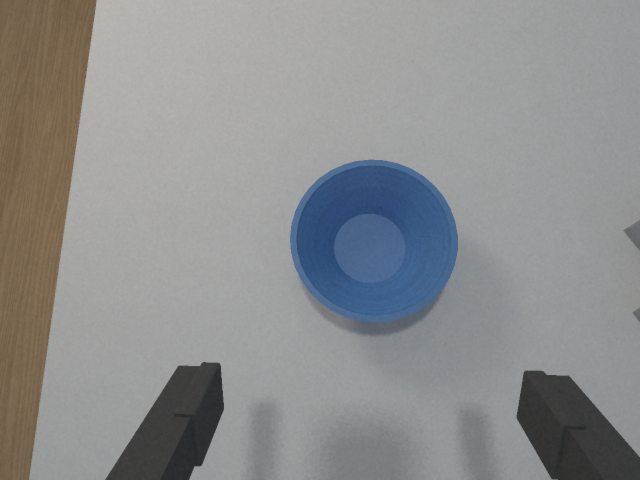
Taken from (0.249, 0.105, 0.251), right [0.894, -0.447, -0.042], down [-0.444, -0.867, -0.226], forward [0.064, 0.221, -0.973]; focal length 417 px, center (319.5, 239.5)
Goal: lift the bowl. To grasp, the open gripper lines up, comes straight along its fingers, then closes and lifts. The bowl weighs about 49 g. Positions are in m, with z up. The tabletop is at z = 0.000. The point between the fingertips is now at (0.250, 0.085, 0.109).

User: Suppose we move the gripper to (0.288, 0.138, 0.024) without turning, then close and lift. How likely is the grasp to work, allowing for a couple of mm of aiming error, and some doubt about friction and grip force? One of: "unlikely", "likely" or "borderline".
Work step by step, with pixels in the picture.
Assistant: Open fingertips: (286, 248) and (458, 250)
Their height above the table: 0.024 m
Way in: clear.
The fingers overlap it by 0.013 m from their tips.
Width at the pads: 0.089 m
Once gripped, the pads press on it about 5° from head-on.
Weight: about 49 g
Center of mass: (370, 244)
The pads can hold that.
Answer: likely

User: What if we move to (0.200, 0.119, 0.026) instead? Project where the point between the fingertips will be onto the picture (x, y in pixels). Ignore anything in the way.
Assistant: (242, 355)
